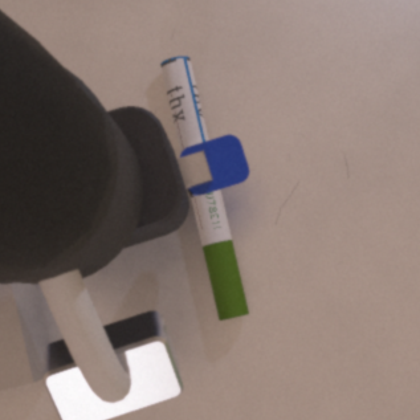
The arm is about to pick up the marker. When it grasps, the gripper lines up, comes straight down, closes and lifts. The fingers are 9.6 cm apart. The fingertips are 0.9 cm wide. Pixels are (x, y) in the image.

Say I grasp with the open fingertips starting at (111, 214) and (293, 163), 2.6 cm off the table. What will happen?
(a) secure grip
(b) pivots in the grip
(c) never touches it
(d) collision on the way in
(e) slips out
c
